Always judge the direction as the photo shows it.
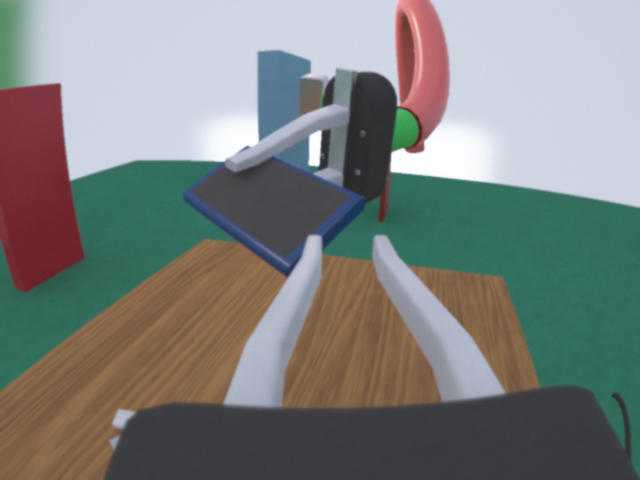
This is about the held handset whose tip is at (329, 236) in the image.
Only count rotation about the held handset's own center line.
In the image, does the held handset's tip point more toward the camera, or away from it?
Toward
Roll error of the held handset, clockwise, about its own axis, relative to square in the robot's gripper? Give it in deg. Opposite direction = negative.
-19
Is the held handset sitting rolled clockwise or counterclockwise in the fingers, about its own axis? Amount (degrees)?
Counterclockwise, 19°
